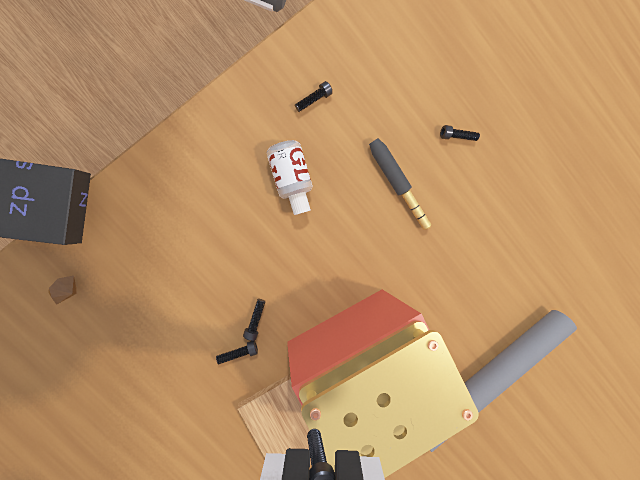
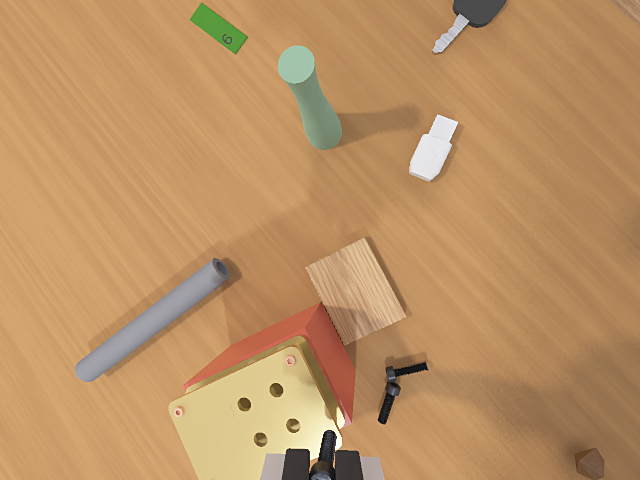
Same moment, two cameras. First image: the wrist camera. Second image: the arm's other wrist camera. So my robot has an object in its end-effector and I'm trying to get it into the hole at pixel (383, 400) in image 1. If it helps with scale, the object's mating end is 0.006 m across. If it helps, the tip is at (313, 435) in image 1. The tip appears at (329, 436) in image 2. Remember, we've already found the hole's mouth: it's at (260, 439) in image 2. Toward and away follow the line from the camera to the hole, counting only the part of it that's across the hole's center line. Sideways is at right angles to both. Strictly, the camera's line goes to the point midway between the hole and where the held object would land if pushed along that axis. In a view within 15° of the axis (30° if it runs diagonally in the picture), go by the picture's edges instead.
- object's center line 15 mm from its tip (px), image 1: (318, 462)
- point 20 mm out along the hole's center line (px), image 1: (401, 429)
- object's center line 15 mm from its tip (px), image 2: (325, 462)
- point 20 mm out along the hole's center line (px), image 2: (243, 472)
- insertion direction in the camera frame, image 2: [0.16, 0.01, 0.99]
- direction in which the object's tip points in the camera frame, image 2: [0.16, 0.01, 0.99]
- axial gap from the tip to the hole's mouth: 6.4 mm
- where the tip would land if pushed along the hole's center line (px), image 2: (331, 426)
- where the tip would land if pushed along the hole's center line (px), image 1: (312, 425)
